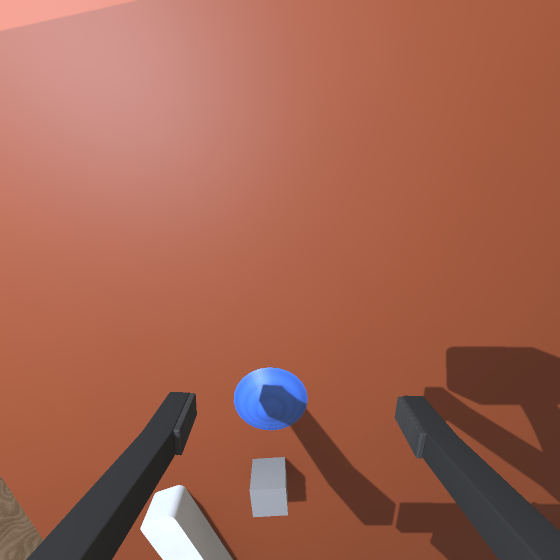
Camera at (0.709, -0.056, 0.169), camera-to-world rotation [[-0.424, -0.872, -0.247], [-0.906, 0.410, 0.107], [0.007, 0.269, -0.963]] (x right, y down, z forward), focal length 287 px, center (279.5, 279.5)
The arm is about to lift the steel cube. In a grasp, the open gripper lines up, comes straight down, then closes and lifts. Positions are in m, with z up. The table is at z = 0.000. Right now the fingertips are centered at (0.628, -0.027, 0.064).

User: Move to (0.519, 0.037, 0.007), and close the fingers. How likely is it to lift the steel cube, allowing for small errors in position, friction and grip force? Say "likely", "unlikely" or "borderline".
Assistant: borderline
